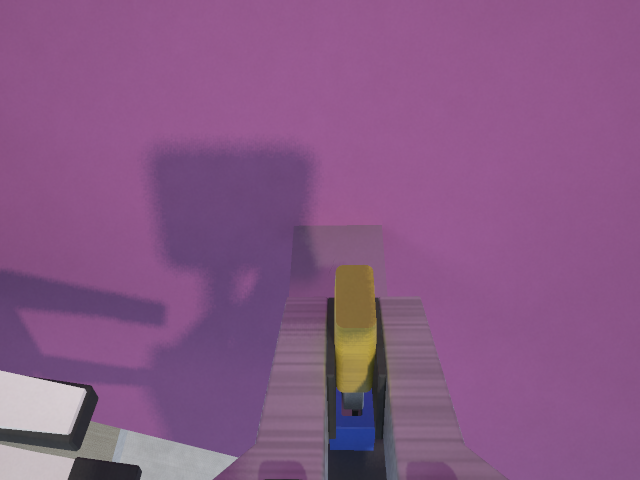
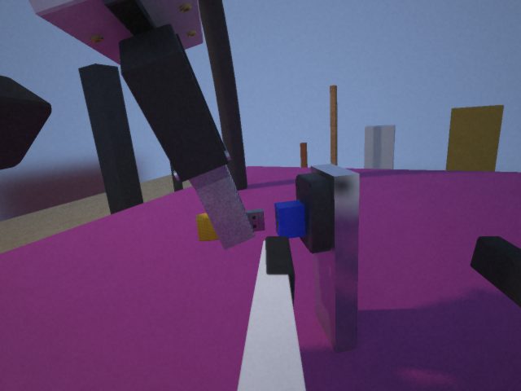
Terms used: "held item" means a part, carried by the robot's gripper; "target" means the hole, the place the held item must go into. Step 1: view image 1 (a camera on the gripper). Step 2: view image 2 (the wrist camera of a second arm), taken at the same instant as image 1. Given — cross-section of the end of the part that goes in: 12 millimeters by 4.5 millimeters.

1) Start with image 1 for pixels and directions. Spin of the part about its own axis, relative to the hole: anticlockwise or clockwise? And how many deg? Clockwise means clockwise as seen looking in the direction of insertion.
0°
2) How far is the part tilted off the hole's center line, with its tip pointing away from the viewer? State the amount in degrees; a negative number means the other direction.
0
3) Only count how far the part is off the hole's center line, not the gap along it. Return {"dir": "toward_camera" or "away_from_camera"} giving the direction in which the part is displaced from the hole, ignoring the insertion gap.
{"dir": "toward_camera"}
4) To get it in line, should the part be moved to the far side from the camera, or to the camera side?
To the far side from the camera, 2 mm.
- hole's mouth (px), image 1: (351, 391)
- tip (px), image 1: (352, 385)
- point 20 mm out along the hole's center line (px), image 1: (352, 352)
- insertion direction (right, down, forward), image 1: [0.04, 0.65, 0.76]
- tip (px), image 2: (263, 219)
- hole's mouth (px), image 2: (277, 221)
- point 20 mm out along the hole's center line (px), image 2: (243, 225)
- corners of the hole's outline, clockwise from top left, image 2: (275, 209), (277, 212), (278, 232), (276, 229)
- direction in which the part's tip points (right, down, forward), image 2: [0.98, -0.11, 0.15]
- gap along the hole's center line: 8 mm
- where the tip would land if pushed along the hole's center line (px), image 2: (276, 217)
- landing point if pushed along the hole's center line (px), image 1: (352, 399)
